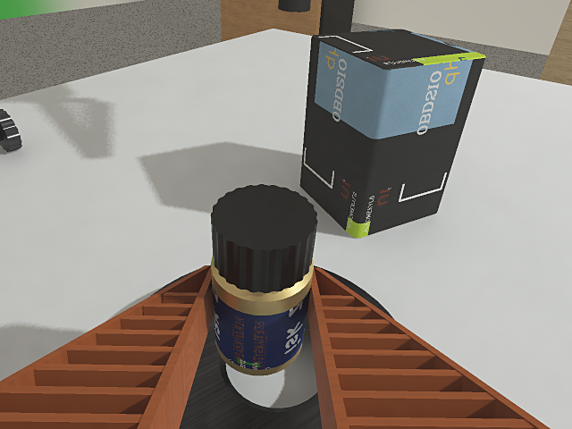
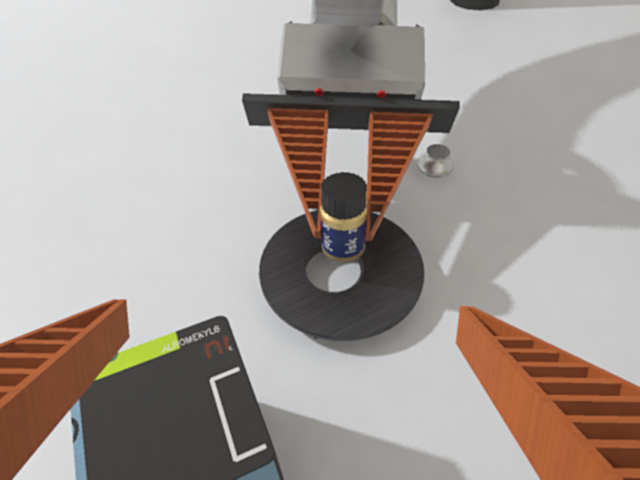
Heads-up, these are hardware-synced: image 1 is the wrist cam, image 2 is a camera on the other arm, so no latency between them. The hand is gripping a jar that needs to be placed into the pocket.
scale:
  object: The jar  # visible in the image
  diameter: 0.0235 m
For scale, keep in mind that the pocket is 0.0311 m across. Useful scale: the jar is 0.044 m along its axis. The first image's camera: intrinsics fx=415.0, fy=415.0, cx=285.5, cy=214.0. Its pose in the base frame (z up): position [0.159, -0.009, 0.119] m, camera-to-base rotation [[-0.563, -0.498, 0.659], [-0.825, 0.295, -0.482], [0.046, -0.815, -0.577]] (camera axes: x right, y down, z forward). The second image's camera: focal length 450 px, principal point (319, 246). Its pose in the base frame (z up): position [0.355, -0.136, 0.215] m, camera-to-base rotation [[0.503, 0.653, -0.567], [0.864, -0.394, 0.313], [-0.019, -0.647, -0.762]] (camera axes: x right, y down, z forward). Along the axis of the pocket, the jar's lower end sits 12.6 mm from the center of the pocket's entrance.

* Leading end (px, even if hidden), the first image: (259, 340)
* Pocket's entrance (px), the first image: (277, 356)
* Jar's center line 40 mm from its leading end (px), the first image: (264, 228)
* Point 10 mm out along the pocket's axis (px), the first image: (278, 334)
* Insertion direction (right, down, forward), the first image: [-0.05, 0.82, 0.58]
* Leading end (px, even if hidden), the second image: (343, 248)
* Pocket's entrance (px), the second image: (333, 267)
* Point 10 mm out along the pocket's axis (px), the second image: (333, 256)
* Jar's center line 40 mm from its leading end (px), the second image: (343, 192)
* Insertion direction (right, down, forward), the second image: [0.02, 0.65, 0.76]
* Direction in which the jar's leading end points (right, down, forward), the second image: [0.04, 0.68, 0.73]
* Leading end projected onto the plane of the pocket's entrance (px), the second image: (343, 262)
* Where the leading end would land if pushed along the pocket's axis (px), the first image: (258, 368)

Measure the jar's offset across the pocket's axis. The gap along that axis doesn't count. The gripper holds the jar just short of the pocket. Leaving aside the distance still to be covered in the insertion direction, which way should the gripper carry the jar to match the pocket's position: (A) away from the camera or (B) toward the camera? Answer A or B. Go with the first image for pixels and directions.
A

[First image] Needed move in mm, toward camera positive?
-4 mm

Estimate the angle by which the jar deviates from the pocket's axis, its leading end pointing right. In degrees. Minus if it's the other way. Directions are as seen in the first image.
-1

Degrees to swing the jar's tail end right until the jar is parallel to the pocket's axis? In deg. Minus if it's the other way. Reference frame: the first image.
-1

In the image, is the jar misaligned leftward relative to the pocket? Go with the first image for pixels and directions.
Yes

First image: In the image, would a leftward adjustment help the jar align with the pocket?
No

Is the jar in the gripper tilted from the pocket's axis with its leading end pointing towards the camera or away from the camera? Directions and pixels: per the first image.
Away

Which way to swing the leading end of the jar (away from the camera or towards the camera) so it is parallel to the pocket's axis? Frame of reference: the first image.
Towards
